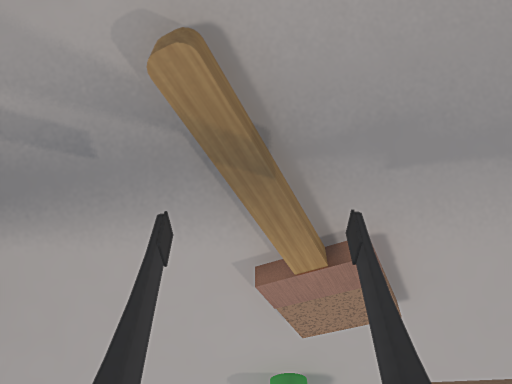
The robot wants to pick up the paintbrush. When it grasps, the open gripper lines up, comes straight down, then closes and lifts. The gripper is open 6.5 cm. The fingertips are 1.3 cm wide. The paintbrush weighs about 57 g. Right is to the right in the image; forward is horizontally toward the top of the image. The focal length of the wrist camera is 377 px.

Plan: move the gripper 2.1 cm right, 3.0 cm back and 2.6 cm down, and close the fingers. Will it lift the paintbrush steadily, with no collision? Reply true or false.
true

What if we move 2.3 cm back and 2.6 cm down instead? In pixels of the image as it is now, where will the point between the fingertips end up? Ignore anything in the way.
[258, 212]
